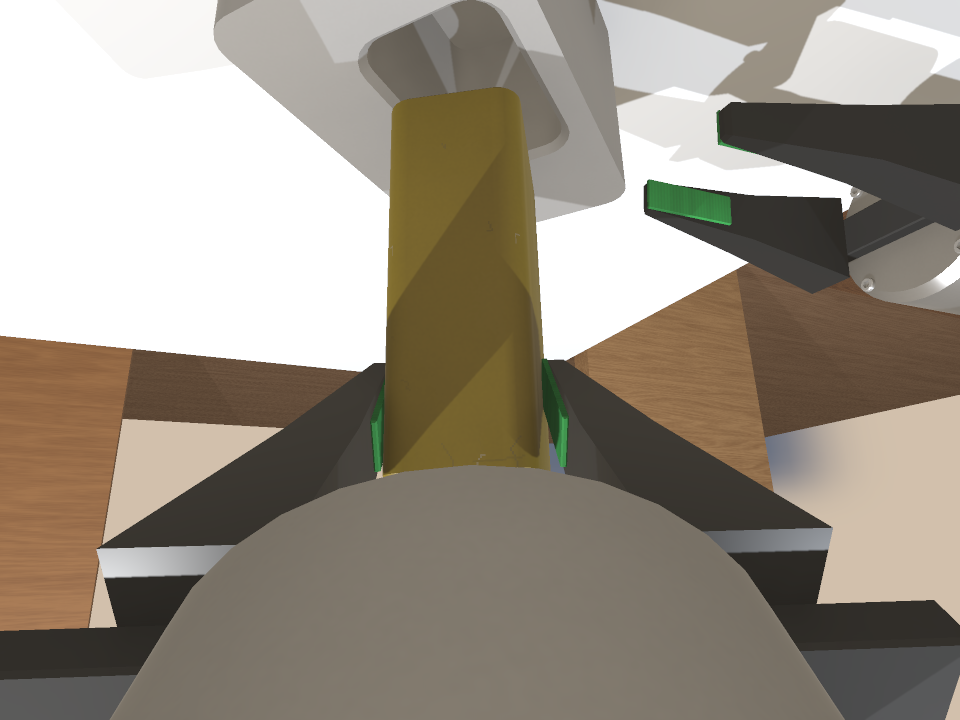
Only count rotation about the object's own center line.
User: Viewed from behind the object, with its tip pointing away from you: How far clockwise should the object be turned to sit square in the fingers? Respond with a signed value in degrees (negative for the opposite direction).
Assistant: 10
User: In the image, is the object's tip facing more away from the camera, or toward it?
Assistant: Away
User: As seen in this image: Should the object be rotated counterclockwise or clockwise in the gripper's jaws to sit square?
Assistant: Clockwise
